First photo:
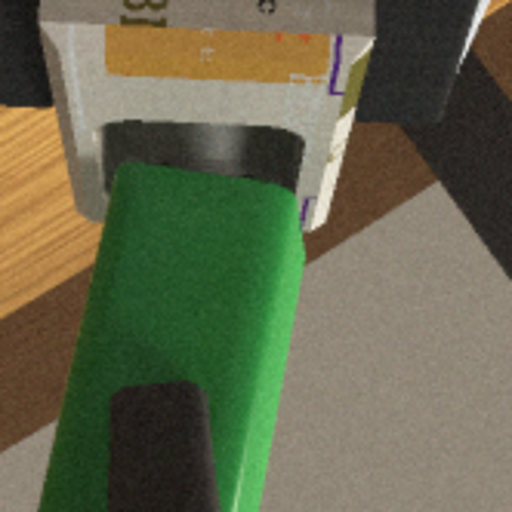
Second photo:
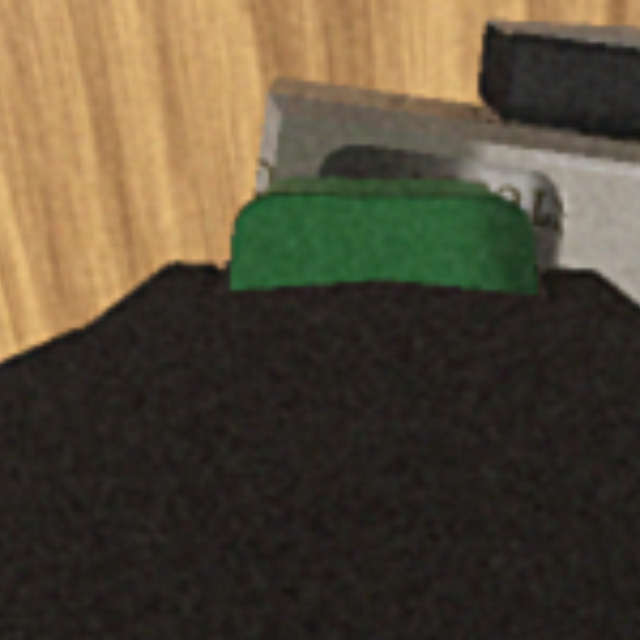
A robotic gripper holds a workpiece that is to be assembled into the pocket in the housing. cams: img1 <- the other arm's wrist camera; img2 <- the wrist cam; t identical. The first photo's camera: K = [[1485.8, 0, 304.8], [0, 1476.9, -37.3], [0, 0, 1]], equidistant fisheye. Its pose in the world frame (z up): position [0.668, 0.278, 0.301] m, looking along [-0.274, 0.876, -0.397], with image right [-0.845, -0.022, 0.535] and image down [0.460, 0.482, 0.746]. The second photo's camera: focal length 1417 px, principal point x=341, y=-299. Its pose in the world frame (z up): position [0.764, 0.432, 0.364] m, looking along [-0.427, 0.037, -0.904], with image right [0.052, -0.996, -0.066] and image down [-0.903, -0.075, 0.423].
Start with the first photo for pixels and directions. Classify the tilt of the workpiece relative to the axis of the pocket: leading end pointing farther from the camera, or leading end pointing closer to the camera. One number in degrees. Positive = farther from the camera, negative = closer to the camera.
0

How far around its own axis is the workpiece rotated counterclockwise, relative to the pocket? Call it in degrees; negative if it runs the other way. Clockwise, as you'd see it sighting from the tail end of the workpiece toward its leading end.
7

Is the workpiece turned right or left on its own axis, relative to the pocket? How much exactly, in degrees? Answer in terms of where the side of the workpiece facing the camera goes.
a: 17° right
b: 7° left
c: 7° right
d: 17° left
b

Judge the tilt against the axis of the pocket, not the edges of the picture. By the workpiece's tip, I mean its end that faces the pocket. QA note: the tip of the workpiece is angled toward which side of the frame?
Right

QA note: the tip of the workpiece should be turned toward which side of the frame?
Left

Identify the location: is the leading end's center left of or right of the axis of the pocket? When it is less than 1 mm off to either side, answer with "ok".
Right

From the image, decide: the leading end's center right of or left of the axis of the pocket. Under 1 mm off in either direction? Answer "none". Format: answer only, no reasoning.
Right

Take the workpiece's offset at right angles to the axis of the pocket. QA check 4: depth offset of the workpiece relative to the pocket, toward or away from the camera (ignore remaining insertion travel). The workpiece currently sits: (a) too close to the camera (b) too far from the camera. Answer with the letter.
b

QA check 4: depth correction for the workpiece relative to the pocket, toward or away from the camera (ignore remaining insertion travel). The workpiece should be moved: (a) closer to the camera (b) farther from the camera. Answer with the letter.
a
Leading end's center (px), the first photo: x=215, y=213
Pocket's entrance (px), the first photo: x=198, y=172
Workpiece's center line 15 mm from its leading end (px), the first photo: x=188, y=345
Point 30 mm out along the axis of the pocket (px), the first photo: x=187, y=454
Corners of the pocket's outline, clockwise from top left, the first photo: x=91, y=117, x=308, y=127, x=290, y=218, x=105, y=210
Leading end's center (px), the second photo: x=374, y=271
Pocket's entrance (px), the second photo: x=432, y=255
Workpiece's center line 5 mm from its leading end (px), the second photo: x=375, y=276
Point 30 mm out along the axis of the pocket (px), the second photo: x=445, y=341
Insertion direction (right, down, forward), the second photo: [0.03, 0.14, 0.99]
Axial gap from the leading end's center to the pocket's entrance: 2.5 mm
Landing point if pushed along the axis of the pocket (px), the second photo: x=374, y=266
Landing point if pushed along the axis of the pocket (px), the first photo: x=216, y=192
